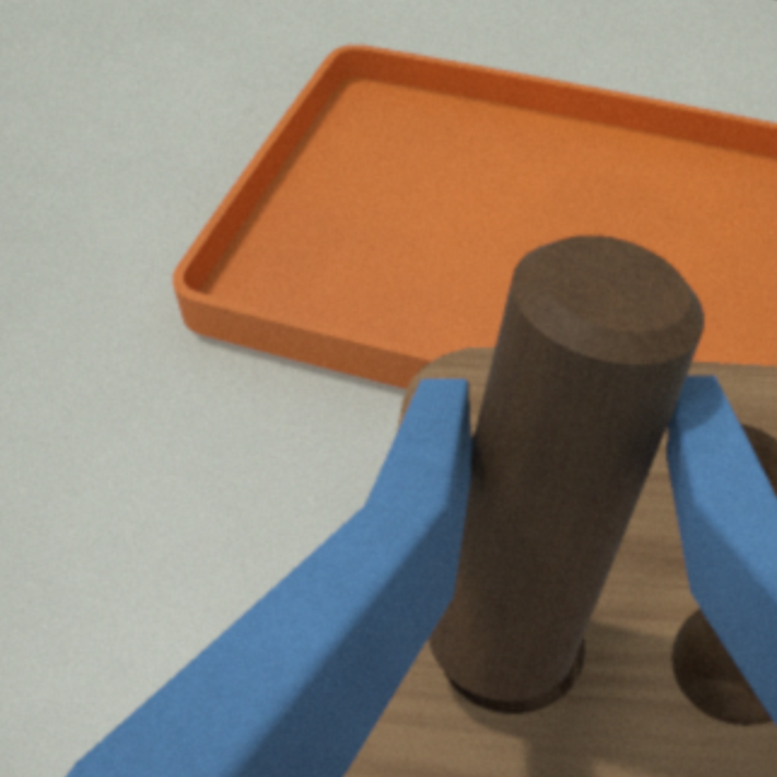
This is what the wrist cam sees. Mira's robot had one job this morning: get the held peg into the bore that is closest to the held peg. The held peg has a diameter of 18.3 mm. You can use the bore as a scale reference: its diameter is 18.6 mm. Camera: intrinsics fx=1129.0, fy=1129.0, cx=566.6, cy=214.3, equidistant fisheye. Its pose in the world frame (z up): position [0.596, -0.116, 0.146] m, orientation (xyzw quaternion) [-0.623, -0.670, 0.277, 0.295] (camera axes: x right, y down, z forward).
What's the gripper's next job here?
Swing the held peg's upper end 10° left and 9° to the near side, pivoting on its tip. Move the held peg 2 mm right and 1 mm to the far side. Then guide it straight in.
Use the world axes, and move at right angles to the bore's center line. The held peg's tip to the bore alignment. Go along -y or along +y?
+y
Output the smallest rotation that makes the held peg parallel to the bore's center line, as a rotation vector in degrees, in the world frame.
[9, 10, 0]
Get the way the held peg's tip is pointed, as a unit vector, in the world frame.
[0.17, -0.16, -0.97]
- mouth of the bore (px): [512, 647]
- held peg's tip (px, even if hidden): [498, 647]
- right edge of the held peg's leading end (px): [555, 654]
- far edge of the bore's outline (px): [512, 584]
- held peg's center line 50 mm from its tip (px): [594, 346]
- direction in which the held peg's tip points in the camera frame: [-0.22, 0.82, 0.53]
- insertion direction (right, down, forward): [-0.05, 0.74, 0.67]
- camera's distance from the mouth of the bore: 14.6 cm
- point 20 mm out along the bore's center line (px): [514, 571]
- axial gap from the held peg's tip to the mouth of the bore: 3 mm
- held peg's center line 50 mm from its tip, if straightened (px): [500, 402]
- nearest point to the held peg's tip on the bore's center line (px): [512, 638]
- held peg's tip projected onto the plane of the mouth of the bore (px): [498, 656]
